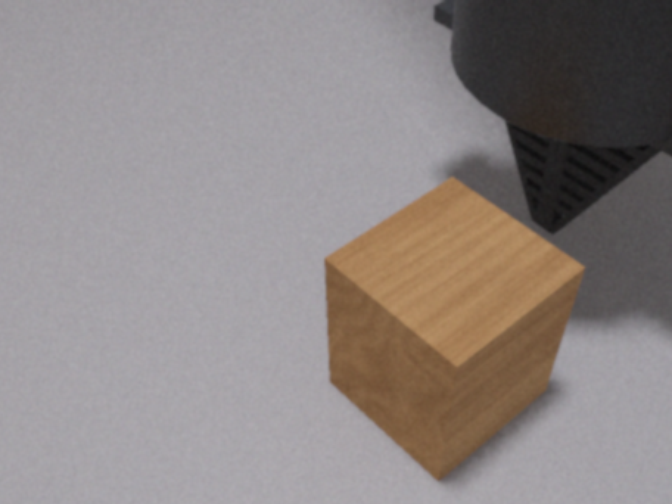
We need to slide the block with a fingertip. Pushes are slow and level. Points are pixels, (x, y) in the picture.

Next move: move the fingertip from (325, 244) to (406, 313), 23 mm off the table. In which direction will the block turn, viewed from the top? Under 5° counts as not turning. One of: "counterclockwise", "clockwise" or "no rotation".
no rotation
